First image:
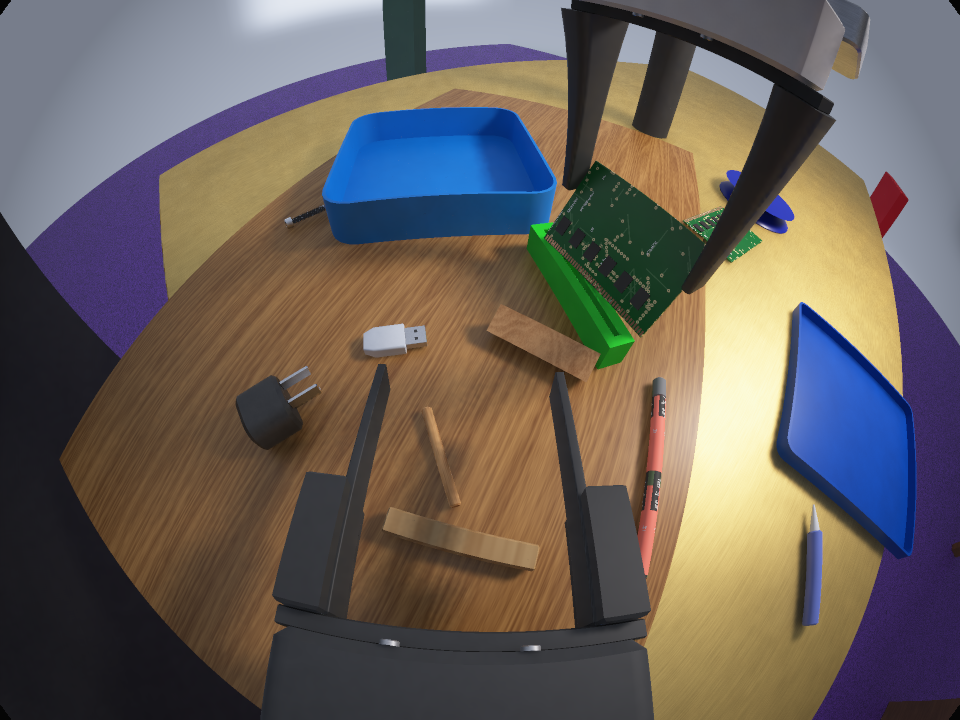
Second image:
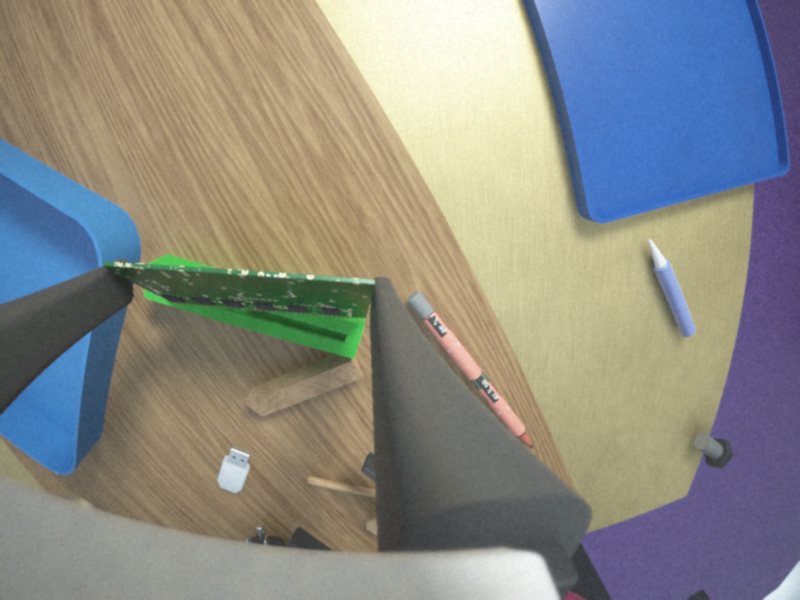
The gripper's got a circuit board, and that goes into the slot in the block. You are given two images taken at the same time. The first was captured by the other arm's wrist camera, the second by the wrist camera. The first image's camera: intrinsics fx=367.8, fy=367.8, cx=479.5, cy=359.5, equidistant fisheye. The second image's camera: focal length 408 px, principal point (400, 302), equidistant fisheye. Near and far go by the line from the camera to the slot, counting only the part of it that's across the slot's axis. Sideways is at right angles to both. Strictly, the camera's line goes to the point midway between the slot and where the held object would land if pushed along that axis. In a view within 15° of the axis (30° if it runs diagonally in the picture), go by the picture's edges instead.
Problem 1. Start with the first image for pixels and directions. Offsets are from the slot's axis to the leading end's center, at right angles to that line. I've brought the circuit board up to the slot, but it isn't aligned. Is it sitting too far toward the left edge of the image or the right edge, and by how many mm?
The right edge, 7.8 mm
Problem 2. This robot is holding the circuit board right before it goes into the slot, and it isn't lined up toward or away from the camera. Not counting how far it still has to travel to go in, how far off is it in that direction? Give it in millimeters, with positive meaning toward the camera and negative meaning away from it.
+3.7 mm
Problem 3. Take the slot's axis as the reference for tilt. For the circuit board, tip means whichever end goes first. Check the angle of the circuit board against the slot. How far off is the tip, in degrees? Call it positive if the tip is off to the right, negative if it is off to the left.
-17°
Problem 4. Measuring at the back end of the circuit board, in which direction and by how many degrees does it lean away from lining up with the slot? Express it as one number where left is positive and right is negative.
-17°
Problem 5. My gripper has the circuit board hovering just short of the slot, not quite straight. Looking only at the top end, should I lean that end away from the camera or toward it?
Toward the camera.
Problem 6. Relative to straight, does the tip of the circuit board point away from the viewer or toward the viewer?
toward
